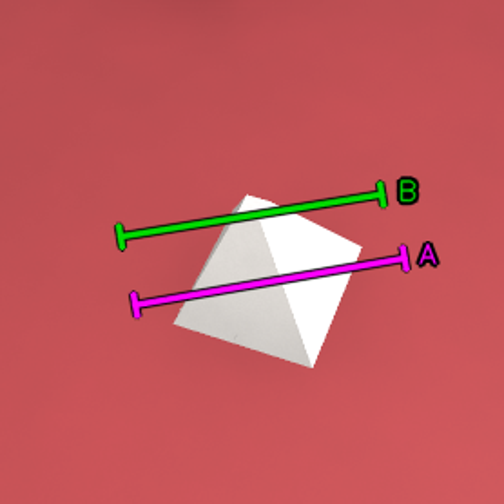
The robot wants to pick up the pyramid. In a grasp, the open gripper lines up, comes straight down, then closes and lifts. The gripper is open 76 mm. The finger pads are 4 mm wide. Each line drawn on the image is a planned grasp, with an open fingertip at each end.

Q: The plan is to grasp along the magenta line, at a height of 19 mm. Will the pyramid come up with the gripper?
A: No.
